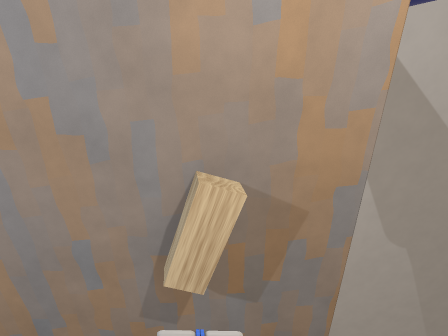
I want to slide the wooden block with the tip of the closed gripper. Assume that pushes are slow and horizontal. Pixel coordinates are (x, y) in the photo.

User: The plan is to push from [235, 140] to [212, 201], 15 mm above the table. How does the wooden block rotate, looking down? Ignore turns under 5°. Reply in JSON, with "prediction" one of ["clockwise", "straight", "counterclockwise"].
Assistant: {"prediction": "straight"}
